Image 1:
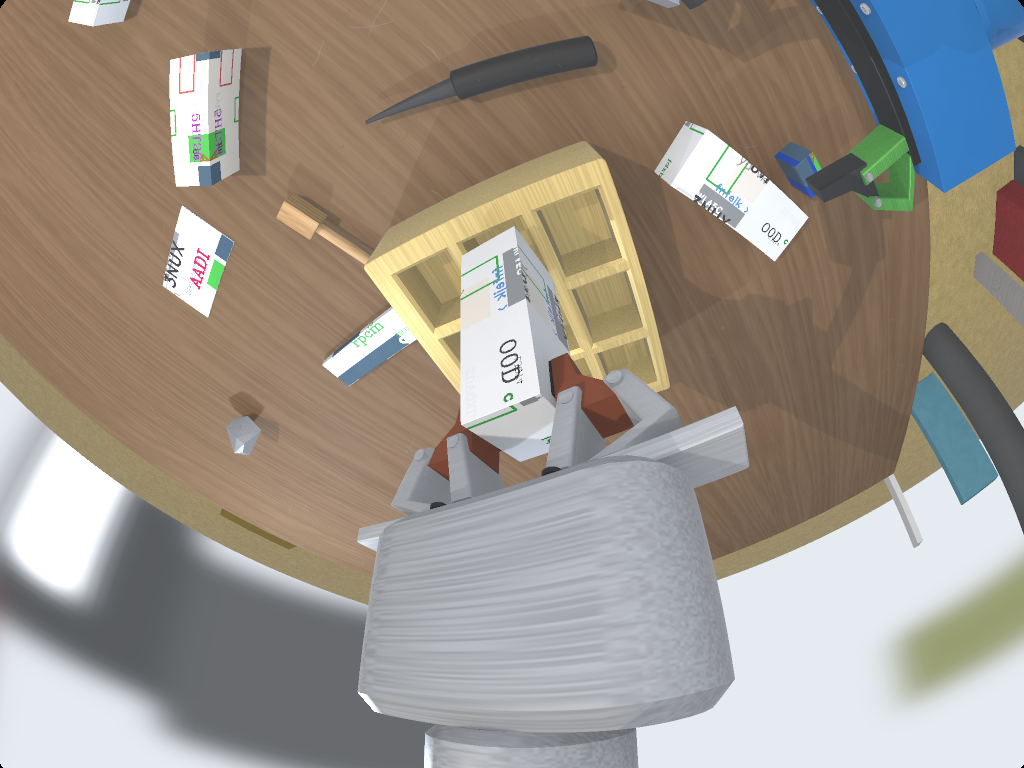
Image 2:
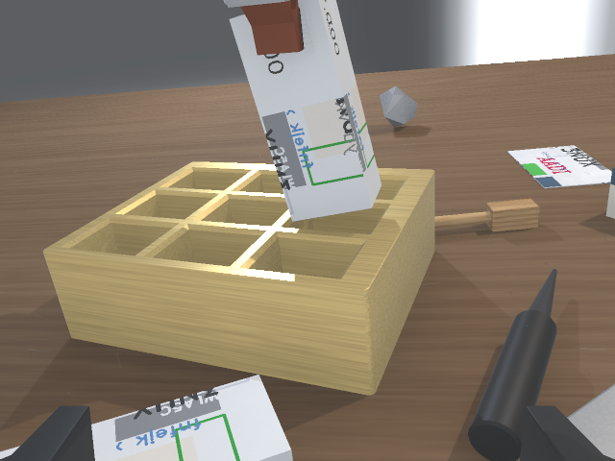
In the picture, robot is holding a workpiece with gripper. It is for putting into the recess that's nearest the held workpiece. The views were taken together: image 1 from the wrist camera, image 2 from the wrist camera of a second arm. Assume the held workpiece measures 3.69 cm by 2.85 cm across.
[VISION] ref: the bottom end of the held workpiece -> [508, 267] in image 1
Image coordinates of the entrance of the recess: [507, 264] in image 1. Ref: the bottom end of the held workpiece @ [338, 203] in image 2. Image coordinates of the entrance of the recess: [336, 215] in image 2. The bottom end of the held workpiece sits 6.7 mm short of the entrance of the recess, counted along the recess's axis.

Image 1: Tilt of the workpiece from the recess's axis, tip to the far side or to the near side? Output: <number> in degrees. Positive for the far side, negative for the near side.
-10

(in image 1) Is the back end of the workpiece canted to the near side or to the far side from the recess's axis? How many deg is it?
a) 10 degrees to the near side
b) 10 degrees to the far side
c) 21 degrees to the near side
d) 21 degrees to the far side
b

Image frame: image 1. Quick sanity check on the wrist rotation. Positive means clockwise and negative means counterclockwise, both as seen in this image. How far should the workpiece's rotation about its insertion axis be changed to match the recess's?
7°

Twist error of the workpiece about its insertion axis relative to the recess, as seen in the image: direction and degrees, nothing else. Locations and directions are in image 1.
counterclockwise 7°

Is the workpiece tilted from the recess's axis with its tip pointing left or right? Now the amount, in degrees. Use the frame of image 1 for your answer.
left, 5 degrees

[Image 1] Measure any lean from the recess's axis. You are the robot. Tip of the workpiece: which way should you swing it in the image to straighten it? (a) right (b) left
a

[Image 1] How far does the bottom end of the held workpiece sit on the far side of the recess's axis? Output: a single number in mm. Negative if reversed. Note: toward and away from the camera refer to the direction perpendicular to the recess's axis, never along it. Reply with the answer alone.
-2
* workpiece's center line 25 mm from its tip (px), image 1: [513, 302]
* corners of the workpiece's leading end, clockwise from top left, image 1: [461, 255], [514, 225], [552, 278], [504, 302]
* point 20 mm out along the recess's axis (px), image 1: [506, 285]
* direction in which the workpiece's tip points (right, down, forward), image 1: [-0.08, -0.81, 0.58]
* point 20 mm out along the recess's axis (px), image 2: [333, 174]
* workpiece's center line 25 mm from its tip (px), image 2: [323, 151]
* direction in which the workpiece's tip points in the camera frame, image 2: [0.27, 0.90, 0.34]
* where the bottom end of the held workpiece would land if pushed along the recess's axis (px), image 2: [339, 216]
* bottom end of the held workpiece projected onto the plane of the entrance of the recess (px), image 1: [508, 260]
